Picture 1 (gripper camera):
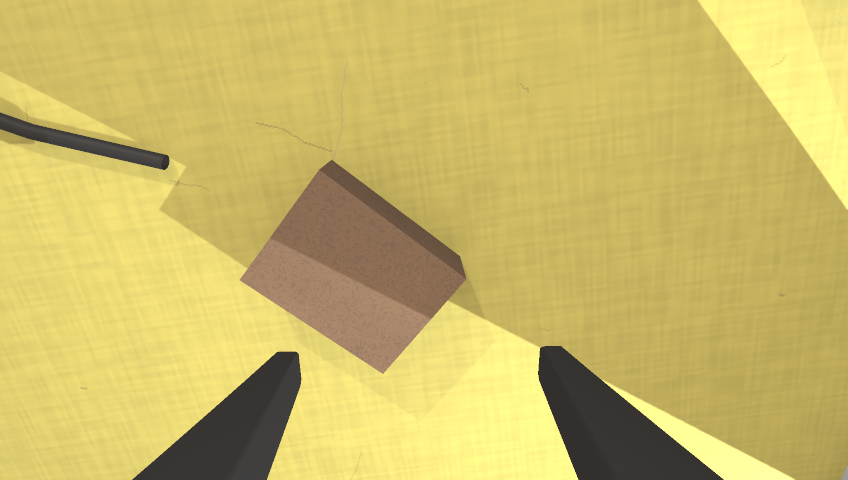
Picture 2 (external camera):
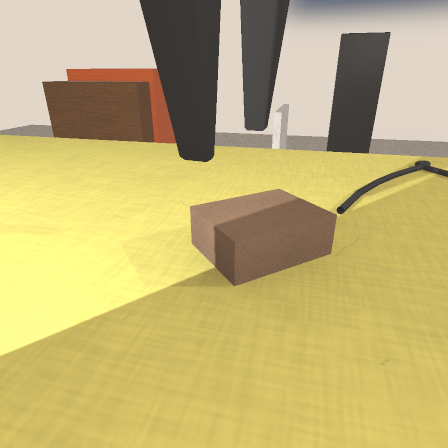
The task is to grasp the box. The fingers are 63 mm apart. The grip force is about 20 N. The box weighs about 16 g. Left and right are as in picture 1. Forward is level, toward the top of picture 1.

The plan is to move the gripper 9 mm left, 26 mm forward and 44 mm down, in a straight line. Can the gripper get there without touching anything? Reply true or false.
false

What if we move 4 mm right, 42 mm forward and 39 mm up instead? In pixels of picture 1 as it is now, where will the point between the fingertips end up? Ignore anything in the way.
(446, 267)

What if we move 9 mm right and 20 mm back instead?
(451, 426)
